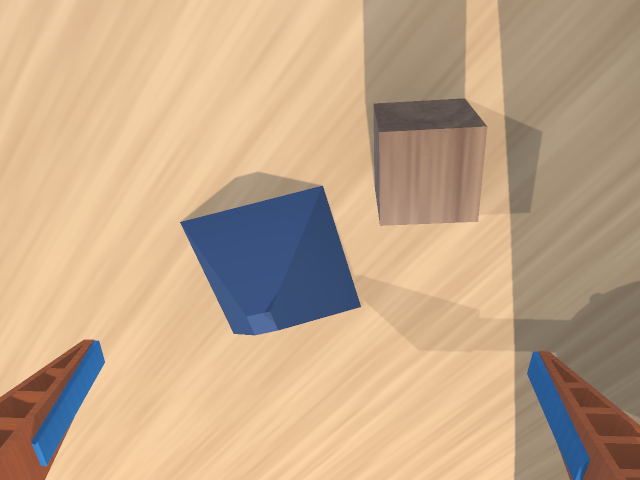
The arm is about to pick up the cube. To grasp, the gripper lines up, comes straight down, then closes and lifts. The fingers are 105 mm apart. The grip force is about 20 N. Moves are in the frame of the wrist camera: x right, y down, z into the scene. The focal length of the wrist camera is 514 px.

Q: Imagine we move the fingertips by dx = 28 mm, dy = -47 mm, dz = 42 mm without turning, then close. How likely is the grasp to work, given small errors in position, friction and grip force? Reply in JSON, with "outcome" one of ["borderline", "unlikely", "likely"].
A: {"outcome": "likely"}
